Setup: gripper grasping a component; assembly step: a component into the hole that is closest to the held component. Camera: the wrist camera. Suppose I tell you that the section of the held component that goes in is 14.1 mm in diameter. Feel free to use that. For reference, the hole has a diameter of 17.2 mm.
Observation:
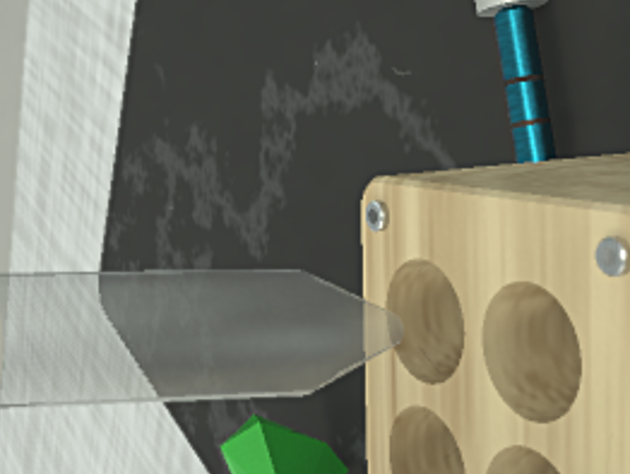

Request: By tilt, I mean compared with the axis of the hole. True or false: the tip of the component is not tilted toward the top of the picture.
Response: True
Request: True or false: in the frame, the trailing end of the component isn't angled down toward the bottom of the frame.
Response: True
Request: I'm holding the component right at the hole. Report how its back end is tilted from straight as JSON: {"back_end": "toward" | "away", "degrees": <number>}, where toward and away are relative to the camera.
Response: {"back_end": "toward", "degrees": 2.2}
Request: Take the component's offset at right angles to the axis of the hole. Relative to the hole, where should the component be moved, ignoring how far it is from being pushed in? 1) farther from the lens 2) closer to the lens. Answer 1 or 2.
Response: 1
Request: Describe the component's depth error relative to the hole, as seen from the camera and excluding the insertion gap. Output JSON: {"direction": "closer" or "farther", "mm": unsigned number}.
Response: {"direction": "closer", "mm": 2.2}
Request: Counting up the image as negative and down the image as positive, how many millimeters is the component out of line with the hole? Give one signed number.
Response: -4.8 mm
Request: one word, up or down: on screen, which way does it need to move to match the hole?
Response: down
